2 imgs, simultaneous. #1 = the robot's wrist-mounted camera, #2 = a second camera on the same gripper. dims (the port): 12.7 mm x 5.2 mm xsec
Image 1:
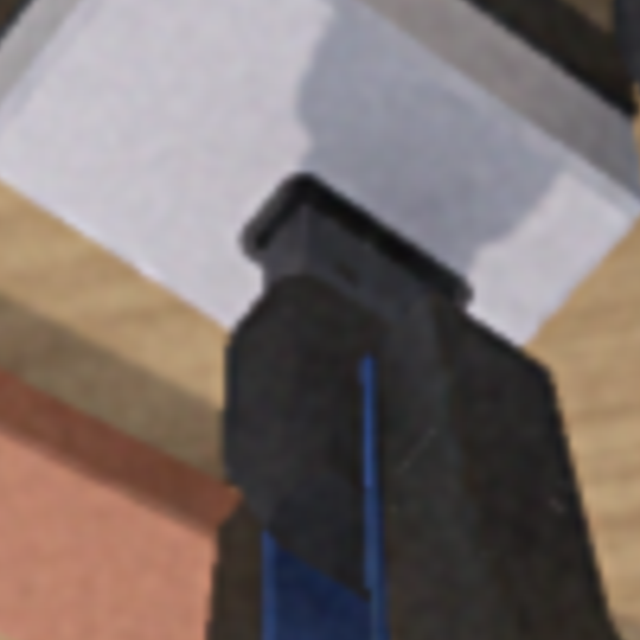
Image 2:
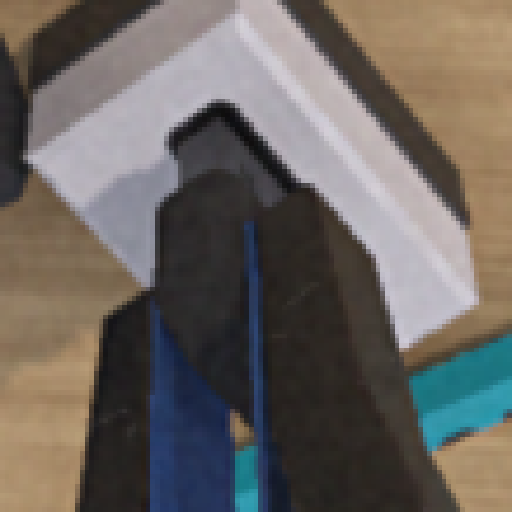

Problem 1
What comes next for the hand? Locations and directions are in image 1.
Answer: It's lined up and straight, so push it straight in.
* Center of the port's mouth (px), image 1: (356, 268)
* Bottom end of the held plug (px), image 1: (359, 278)
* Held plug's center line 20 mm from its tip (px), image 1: (364, 448)
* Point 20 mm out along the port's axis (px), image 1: (360, 434)
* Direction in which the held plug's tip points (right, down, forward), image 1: [-0.02, -0.54, 0.84]
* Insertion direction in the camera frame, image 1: [-0.02, -0.54, 0.84]
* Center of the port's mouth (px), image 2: (243, 176)
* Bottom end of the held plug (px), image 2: (241, 180)
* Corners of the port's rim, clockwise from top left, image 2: (173, 140), (222, 107), (311, 211), (263, 242)
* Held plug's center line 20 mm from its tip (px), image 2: (247, 305)
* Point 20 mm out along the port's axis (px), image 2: (249, 301)
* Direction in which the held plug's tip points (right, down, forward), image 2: [-0.02, -0.54, 0.84]
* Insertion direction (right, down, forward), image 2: [-0.02, -0.55, 0.84]
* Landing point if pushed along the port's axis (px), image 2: (241, 173)
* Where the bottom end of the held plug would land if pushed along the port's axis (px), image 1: (359, 270)
